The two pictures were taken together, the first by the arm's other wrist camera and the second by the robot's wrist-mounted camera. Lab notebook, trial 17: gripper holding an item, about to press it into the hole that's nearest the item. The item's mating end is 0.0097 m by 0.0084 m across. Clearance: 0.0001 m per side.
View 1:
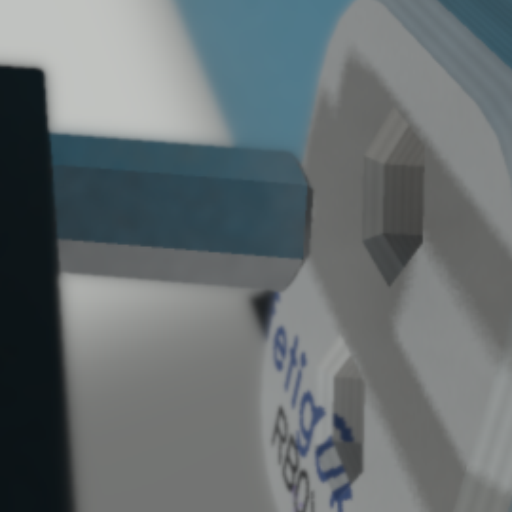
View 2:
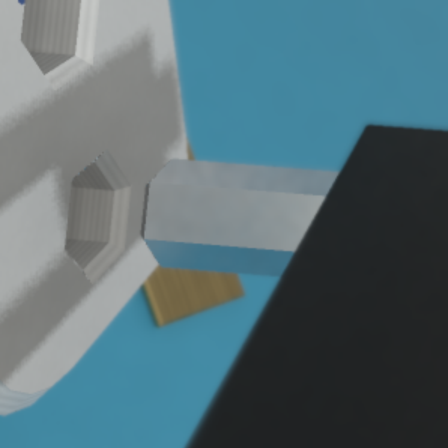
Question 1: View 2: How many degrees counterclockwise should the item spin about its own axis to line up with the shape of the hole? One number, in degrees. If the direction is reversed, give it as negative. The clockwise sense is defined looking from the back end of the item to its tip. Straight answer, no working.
+1
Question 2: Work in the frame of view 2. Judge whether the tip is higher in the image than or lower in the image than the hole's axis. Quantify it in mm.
higher, 1 mm
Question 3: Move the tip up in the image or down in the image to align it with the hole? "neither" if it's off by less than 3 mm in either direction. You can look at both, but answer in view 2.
neither
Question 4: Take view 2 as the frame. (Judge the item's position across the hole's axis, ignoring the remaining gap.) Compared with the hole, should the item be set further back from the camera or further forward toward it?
Further back
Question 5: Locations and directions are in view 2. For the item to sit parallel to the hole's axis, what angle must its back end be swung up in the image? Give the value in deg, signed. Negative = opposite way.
0
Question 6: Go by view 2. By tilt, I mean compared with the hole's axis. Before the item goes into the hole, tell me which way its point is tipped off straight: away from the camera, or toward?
Toward
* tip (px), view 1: (295, 222)
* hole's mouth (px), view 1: (391, 196)
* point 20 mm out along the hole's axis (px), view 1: (100, 180)
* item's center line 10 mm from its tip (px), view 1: (149, 210)
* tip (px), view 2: (160, 212)
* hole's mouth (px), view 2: (99, 216)
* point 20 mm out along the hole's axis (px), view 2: (312, 235)
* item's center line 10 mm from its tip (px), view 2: (270, 221)
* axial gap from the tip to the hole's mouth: 7 mm
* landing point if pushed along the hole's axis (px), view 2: (90, 205)
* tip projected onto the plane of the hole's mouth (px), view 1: (391, 227)
